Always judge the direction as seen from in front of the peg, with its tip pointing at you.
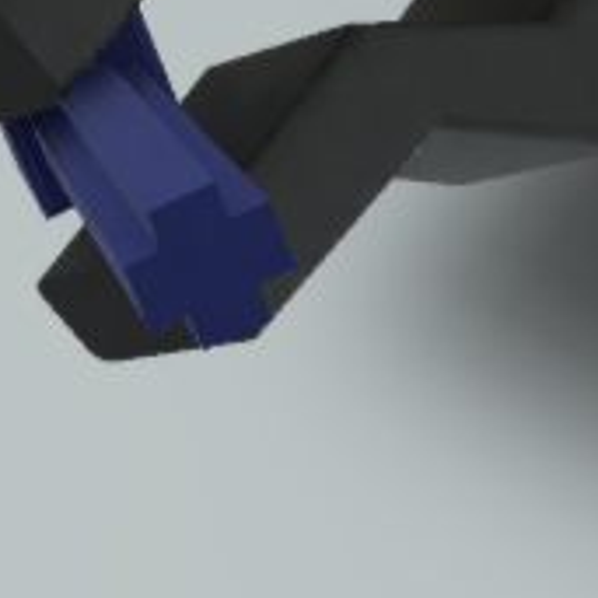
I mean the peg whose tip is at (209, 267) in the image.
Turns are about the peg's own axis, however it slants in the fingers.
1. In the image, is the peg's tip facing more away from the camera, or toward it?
Toward

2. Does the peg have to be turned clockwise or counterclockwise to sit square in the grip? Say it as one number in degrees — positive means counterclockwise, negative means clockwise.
16

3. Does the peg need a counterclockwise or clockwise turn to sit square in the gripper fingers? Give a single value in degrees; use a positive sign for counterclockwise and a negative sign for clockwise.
16
